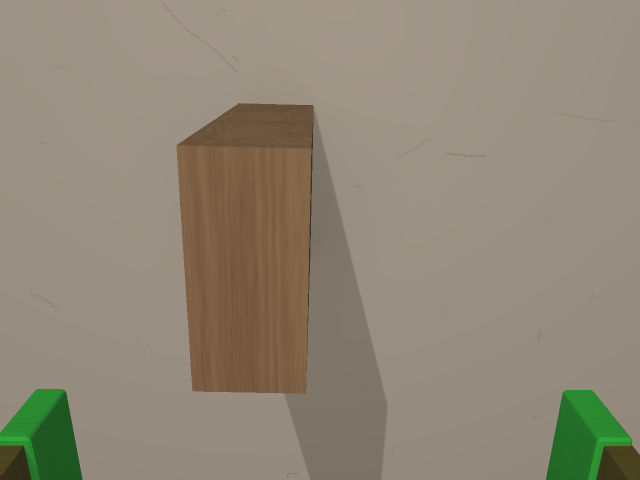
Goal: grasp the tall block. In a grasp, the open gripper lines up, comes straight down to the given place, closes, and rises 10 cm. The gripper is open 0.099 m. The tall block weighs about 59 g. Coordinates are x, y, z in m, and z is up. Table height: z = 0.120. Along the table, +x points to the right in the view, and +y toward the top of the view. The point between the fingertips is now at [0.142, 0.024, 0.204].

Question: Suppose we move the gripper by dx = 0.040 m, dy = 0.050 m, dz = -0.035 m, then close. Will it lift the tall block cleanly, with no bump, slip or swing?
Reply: No.
